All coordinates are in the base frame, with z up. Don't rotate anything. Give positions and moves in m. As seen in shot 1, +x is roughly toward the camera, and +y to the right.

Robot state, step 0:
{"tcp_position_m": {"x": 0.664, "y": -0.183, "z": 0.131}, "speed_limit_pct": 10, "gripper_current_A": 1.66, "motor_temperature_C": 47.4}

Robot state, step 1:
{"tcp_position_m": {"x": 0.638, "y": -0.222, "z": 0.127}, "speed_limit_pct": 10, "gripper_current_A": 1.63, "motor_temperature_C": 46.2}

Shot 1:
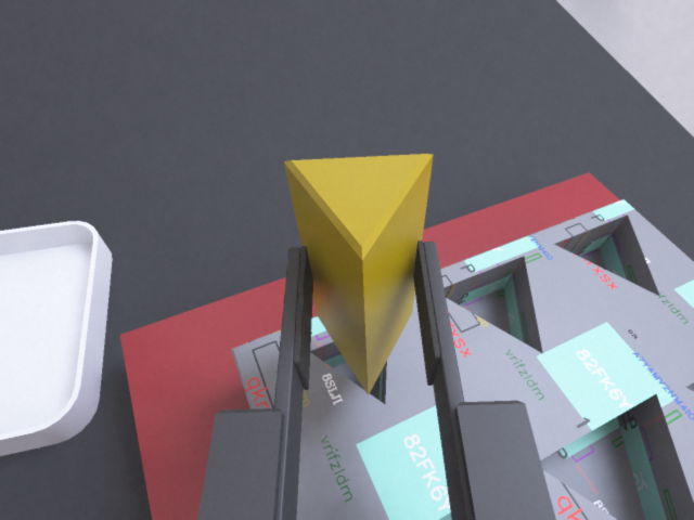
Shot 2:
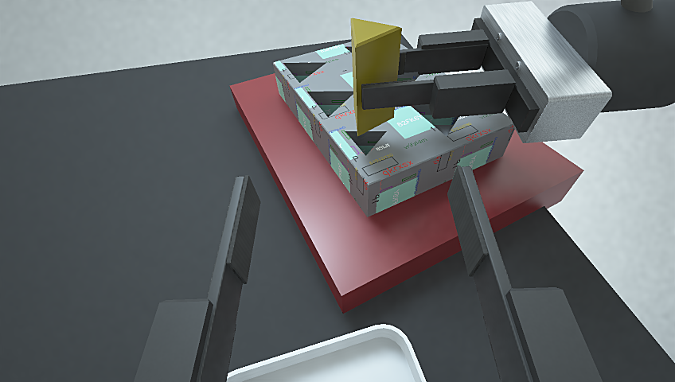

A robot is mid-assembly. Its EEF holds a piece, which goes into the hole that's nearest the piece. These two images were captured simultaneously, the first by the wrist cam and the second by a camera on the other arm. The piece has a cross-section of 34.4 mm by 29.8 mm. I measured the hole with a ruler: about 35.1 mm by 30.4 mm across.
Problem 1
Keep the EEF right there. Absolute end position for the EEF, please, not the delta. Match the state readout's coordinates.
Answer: {"x": 0.638, "y": -0.222, "z": 0.127}

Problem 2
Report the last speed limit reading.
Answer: 10%

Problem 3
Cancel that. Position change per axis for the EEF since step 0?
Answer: {"x": -0.026, "y": -0.039, "z": -0.004}
